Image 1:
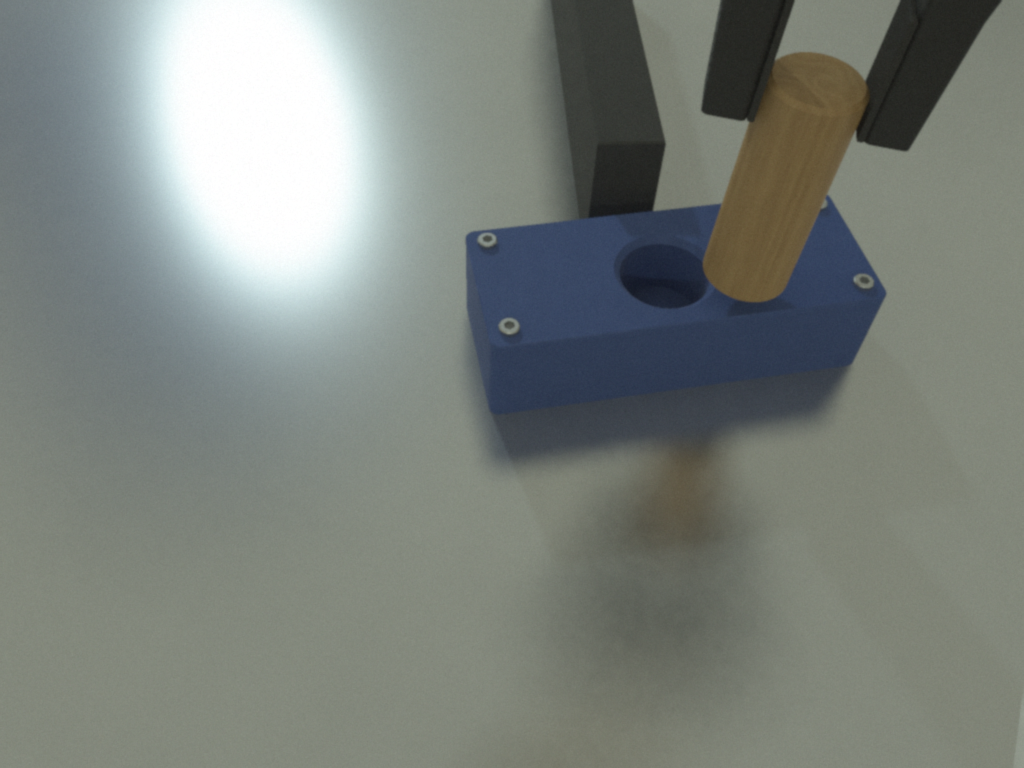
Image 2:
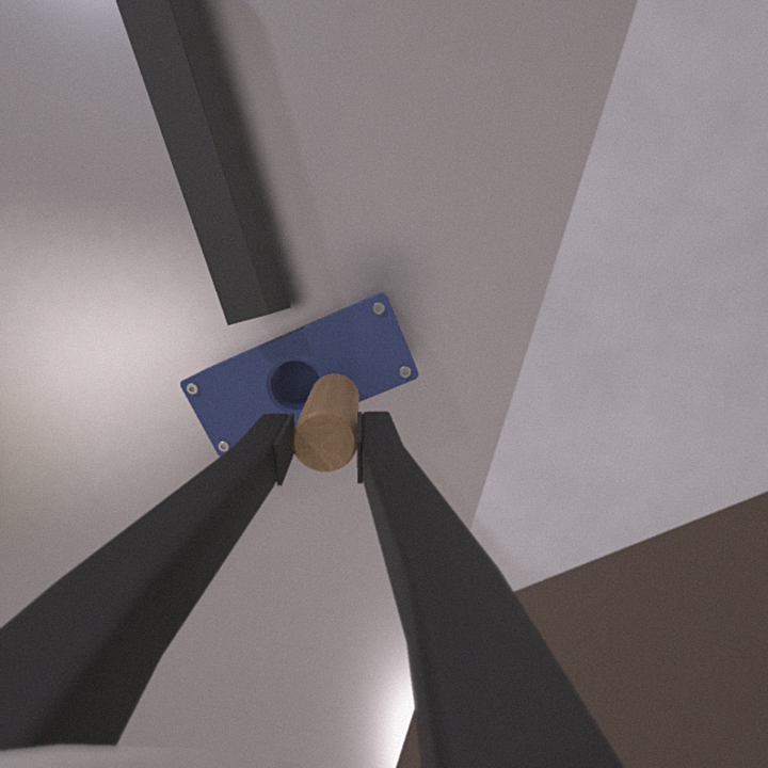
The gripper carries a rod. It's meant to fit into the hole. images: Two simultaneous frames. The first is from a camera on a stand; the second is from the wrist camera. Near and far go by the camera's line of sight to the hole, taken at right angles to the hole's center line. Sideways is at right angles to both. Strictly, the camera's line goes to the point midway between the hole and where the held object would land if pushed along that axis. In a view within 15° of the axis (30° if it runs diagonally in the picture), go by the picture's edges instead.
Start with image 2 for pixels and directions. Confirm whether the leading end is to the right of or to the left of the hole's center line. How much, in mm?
Right, 18.0 mm
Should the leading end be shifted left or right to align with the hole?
Left
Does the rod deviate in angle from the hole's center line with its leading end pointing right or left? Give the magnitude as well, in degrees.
Left, 2 degrees
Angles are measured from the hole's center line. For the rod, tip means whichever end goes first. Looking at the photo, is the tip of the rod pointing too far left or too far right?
It's pointing too far left.
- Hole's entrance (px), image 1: (665, 270)
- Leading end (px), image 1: (744, 273)
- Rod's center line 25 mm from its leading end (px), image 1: (772, 198)
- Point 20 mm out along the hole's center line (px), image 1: (678, 213)
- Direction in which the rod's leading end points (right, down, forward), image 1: [-0.07, 0.60, 0.79]
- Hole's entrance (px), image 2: (295, 386)
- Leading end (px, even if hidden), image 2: (335, 396)
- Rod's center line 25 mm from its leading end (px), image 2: (331, 412)
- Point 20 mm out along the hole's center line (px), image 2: (285, 397)
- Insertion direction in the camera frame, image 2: [0.01, -0.24, 0.97]
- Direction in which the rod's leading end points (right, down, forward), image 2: [-0.03, -0.24, 0.97]
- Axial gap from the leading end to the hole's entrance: 6.7 mm
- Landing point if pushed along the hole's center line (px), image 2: (336, 392)
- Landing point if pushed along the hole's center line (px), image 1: (738, 291)
